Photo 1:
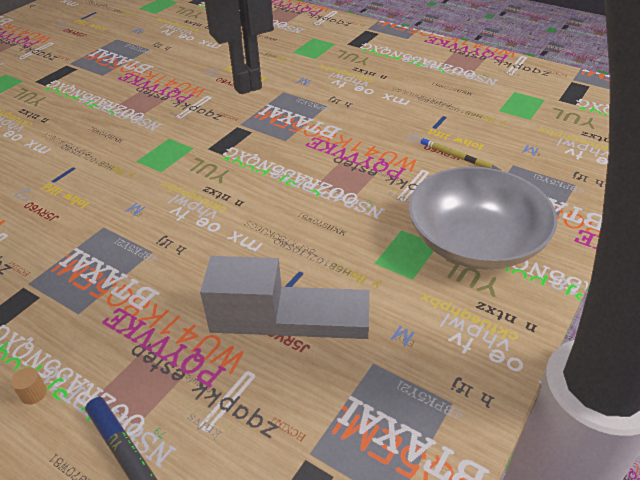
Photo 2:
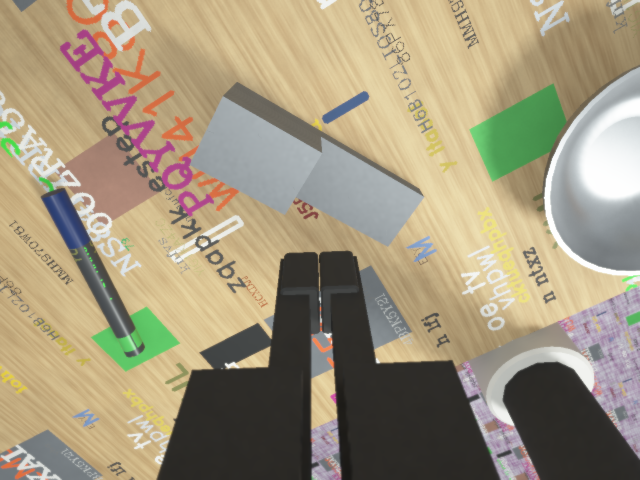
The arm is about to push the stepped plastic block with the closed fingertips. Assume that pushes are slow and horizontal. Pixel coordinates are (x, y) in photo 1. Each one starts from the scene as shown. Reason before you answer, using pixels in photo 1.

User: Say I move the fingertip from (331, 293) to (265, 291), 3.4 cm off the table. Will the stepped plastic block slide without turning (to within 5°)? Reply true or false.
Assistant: Center of mass: (267, 300)
The line of the push goes through the center of mass.
That leaves almost no lever to turn it.
Answer: true

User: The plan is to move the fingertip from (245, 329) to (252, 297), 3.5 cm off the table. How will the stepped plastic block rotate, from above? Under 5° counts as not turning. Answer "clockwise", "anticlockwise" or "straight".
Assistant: Center of mass: (267, 300)
Looking along the push, its line passes 1.1 cm left of the center of mass.
Pushing on the left turns it clockwise.
Answer: clockwise

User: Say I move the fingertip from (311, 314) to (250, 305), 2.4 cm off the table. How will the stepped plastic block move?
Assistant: Center of mass: (267, 300)
Looking along the push, its line passes 1.1 cm left of the center of mass.
Pushing on the left turns it clockwise.
Answer: It slides, and turns clockwise by about 25° (seen from above).
